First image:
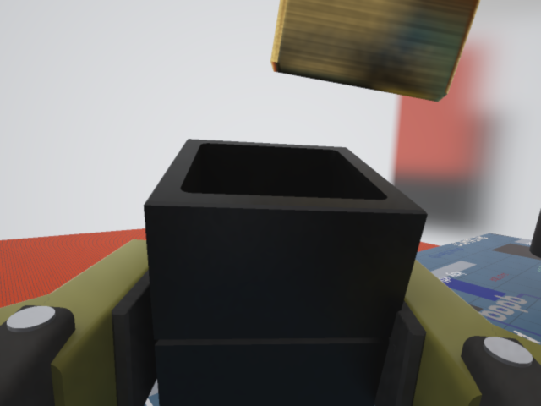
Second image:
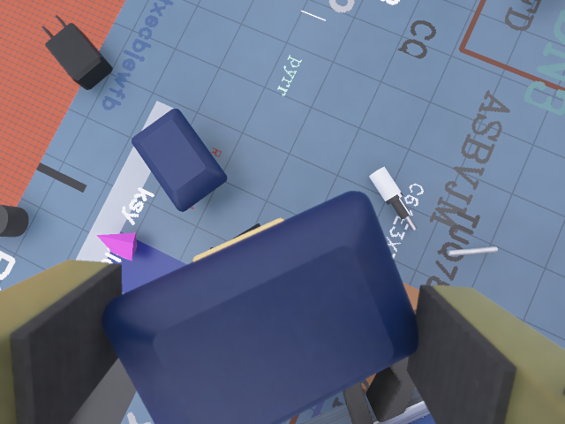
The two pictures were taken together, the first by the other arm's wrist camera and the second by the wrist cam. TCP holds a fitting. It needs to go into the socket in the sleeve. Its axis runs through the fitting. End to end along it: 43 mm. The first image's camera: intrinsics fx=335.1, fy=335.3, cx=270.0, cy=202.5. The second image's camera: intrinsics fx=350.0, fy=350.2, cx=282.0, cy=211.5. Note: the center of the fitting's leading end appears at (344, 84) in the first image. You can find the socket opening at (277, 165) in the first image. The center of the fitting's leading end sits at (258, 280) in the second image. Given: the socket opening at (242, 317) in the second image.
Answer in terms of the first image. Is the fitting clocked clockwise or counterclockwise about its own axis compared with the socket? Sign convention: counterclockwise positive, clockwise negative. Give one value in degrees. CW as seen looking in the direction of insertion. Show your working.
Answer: Across its leading end, its midline runs from (275, 71) to (412, 96)
Matched to the socket, that would run from (275, 71) to (408, 96)
So it's rolled about 8° clockwise
Answer: -8
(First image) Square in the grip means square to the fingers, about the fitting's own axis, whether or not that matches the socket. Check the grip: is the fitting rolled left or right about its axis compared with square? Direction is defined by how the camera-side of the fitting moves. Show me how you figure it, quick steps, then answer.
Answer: Across its leading end, its midline runs from (275, 71) to (412, 96)
Square in the fingers, that would run from (283, 72) to (415, 97)
So it's rolled about 28° right
Answer: Right
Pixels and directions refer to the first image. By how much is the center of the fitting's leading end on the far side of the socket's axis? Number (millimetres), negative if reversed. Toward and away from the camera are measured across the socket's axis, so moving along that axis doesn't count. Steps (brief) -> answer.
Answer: The first image: leading end at (344, 84), socket at (277, 165)
The second image: leading end at (258, 280), socket at (242, 317)
Let g be the gap along the axis, d the offset away from the first image's camera, and s the offset to the right in the first image
s ≈ 10.6 mm
In the first image it looks 17.2 mm out along the axis: 0.96 g + 0.28 d - 0.03 s = 17.2
In the second image it looks -10.7 mm out along the axis: 0.42 g - 0.84 d - 0.35 s = -10.7
Solving: g = 13.8 mm, d = 15.2 mm
Answer: 15.2
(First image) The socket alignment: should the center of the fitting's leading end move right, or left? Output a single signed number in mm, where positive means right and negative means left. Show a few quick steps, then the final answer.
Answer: Leading end at (344, 84), socket at (277, 165)
Gap along the axis ≈ 13.8 mm
Pushed straight in, it lands at (334, 152)
Its miss has a component of 54.1 px right
Scale that way ≈ 5.12 px/mm
Offset = 54.1 / 5.12 = 10.6 mm
Answer: -10.6
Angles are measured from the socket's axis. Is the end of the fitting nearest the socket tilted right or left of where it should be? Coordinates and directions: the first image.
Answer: left
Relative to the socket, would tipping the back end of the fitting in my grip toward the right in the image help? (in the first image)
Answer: No
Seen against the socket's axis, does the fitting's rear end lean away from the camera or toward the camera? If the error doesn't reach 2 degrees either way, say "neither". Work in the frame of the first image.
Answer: neither
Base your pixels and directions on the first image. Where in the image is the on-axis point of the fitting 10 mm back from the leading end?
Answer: (357, 28)
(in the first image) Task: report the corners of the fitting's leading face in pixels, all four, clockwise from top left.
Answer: (272, 71), (277, 71), (391, 92), (442, 102)
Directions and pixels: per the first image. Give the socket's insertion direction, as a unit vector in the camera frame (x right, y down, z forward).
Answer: [-0.07, 0.92, 0.38]
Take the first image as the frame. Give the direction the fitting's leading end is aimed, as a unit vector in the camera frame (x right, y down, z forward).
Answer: [-0.17, 0.92, 0.37]
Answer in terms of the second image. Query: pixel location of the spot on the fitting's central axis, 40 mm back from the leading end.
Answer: (278, 340)
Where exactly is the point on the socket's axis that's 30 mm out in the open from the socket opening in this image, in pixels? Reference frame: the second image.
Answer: (238, 367)
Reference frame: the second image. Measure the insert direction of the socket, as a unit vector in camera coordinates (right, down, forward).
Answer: [-0.08, -0.14, 0.99]
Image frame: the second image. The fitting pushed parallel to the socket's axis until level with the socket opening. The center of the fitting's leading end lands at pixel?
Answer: (257, 266)
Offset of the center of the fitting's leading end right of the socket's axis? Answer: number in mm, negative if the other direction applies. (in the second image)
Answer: 4.6
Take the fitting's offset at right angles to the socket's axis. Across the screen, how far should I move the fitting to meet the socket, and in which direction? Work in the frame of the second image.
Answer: 4.6 mm to the left
